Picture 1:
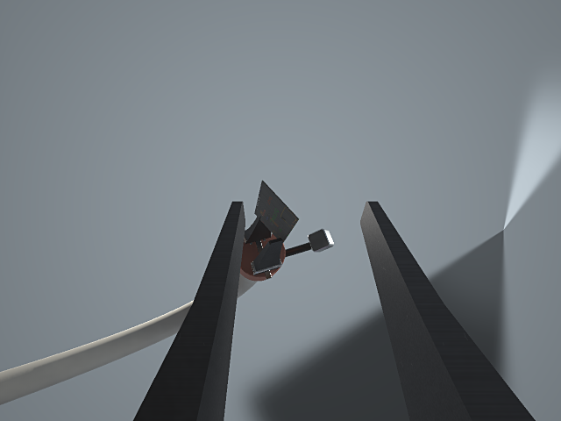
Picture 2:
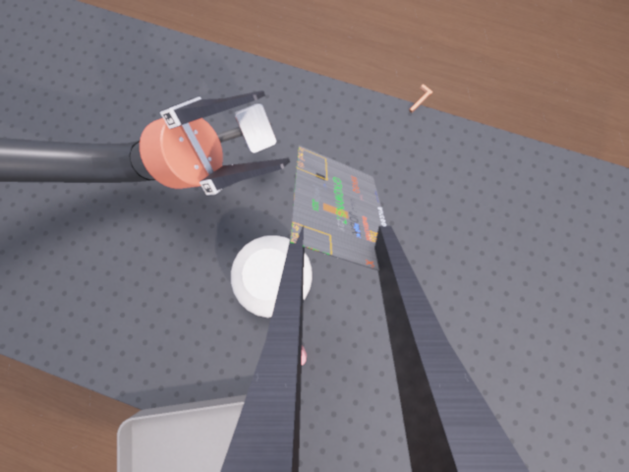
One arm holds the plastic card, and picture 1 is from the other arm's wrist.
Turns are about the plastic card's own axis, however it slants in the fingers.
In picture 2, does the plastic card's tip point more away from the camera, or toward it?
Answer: Away

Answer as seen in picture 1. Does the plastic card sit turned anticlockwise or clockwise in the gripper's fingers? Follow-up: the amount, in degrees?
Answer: Anticlockwise, 25°

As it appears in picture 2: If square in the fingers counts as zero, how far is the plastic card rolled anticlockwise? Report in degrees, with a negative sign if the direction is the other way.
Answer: -25

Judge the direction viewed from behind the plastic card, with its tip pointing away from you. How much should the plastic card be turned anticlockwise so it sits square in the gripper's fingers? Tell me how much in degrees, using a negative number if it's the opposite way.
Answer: 25
